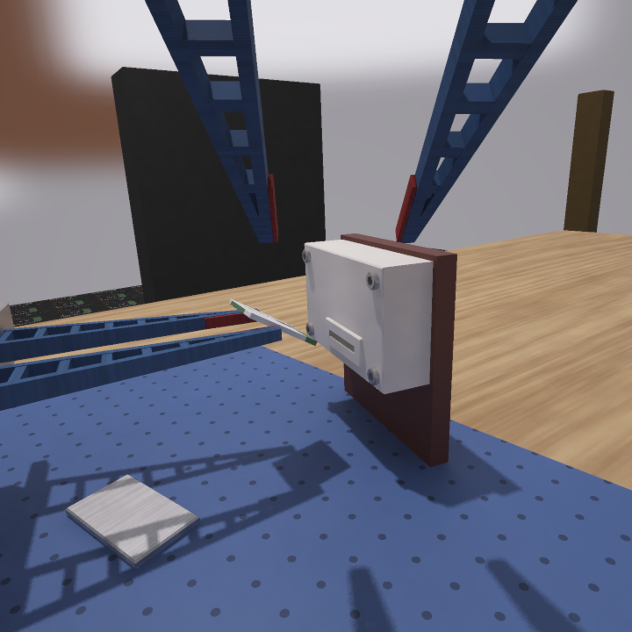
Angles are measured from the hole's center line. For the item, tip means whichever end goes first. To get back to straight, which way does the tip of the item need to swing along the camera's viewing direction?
Toward the camera
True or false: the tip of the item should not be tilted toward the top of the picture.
False
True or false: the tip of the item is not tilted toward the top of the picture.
True
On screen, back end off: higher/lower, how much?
Higher, 27.3°
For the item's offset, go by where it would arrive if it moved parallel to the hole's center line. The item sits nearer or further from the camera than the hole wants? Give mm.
Further, 4 mm.
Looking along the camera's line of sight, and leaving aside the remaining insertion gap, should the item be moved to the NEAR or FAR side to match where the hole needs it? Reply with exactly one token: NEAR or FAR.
NEAR
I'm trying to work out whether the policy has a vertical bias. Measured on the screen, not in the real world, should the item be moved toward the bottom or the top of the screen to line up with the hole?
Bottom
